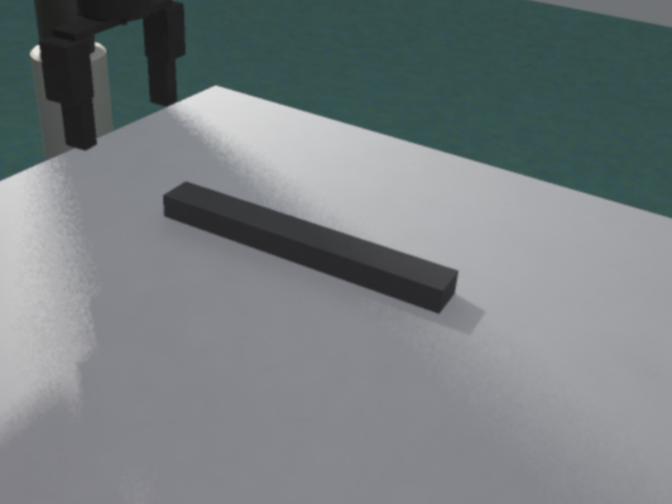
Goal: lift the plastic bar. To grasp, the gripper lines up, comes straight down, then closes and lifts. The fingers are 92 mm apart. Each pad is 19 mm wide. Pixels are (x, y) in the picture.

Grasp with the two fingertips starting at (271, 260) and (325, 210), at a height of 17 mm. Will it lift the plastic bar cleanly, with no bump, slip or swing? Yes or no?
Yes
